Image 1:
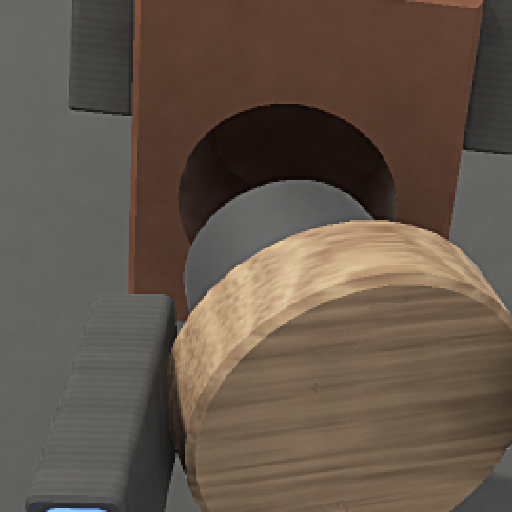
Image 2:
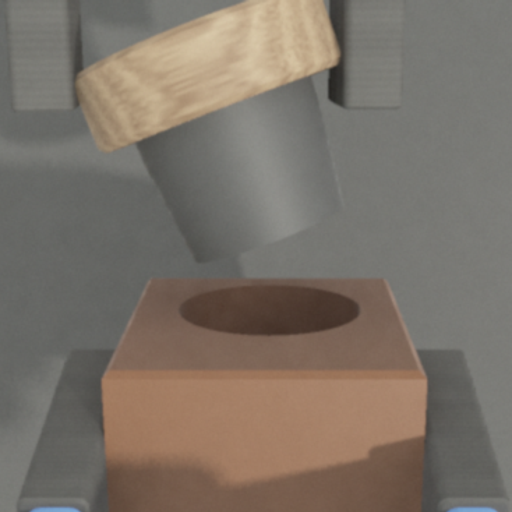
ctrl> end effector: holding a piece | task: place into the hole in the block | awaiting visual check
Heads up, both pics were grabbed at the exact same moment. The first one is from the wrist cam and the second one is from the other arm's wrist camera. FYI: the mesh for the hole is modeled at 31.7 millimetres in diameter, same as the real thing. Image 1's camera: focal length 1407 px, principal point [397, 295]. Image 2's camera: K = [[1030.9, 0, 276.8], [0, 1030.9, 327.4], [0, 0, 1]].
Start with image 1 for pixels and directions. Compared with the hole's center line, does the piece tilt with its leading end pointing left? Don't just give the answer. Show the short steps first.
Leading end at [281, 265]
30 mm back along its center line: [351, 400]
If it were straight, that would be at [265, 385]
The difference has a component of 88.0 px right
At about 8.29 px/mm, that's 88.0 / 8.29 = 10.6 mm
Its rear end leans asin(10.6 / 30) = 21° that way, so its leading end points left
So: yes

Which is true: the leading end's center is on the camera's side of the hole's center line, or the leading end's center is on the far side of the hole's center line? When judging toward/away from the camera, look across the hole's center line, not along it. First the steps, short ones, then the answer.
Image 1: leading end at [281, 265], hole at [288, 205]
Image 2: leading end at [269, 233], hole at [269, 308]
Let g be the gap along the axis, d the offset away from image 1's camera, and s the offset to the right in image 1
s ≈ 0.3 mm
In image 1 it looks 8.4 mm out along the axis: 0.45 g + 0.9 d = 8.4
In image 2 it looks 13.0 mm out along the axis: 0.96 g + 0.28 d + 0.01 s = 13.0
Solving: g = 12.7 mm, d = 3.0 mm
So: far side

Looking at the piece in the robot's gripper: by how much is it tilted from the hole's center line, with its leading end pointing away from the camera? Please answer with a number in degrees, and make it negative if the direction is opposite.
-4
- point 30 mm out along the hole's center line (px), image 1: [273, 310]
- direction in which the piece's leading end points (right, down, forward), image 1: [-0.35, -0.57, 0.75]
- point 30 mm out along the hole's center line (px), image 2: [269, 134]
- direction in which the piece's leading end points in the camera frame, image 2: [0.35, 0.91, 0.20]
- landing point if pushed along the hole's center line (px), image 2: [269, 303]
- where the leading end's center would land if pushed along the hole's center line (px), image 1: [287, 224]

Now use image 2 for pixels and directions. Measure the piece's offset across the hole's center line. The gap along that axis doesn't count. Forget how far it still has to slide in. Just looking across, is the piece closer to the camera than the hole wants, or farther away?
farther away

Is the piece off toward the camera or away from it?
away

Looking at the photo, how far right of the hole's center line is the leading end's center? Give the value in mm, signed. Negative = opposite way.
-0.1
